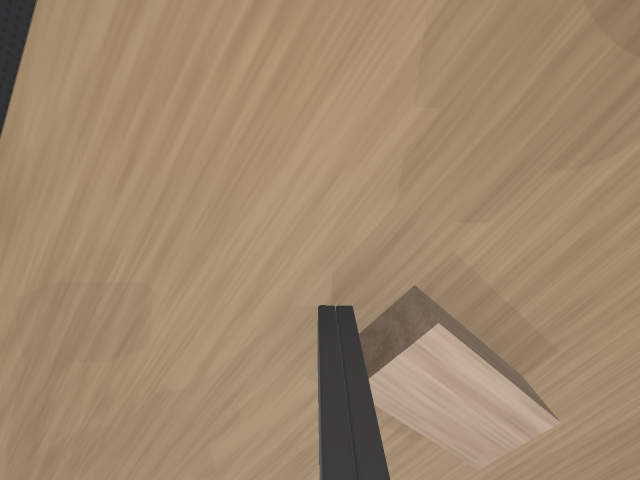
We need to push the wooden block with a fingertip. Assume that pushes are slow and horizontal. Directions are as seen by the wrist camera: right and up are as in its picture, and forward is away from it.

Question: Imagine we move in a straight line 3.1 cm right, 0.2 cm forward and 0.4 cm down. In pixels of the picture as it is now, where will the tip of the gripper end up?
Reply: [404, 329]

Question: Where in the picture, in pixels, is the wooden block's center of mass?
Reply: [448, 381]

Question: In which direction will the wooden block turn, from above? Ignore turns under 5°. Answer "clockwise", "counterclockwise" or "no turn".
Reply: clockwise

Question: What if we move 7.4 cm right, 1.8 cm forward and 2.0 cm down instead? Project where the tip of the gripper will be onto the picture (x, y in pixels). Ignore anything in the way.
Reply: [483, 350]
